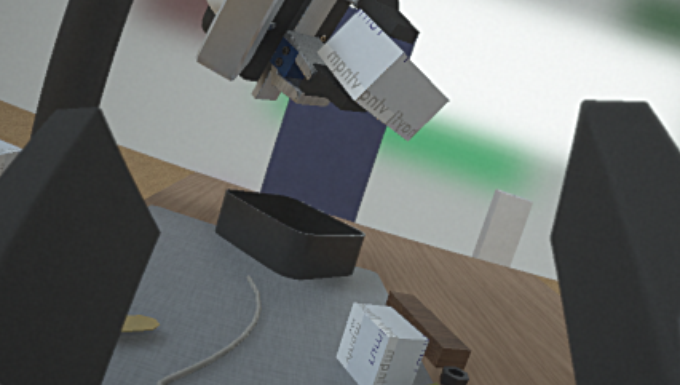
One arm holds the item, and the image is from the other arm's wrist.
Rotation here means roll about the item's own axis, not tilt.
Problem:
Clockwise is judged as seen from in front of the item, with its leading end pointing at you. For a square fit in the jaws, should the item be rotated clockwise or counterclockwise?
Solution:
Counterclockwise

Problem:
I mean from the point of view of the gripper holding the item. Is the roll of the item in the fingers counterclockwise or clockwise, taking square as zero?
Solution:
Counterclockwise

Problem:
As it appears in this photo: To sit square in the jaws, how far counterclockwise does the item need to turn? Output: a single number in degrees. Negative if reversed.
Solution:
16

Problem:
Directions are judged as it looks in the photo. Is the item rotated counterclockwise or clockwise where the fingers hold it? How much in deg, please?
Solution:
Clockwise, 16°
